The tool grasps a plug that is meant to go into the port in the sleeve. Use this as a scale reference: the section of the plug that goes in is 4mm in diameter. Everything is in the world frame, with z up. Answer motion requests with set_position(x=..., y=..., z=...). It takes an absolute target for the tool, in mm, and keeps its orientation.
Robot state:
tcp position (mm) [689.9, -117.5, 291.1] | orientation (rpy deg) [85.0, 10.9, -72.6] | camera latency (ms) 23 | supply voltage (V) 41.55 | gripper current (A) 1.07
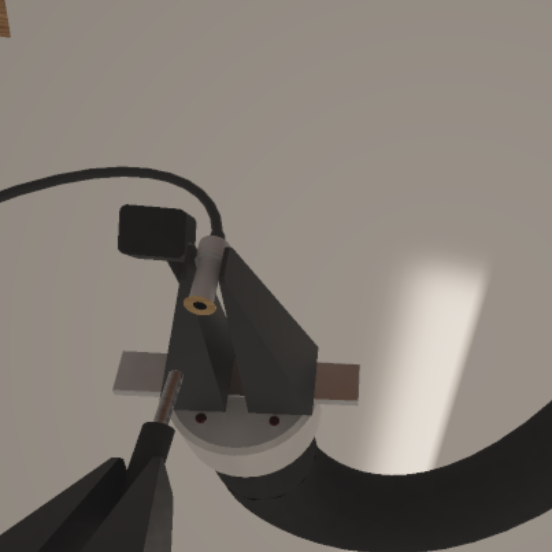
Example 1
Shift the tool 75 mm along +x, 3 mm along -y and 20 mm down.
set_position(x=764.9, y=-120.5, z=271.1)
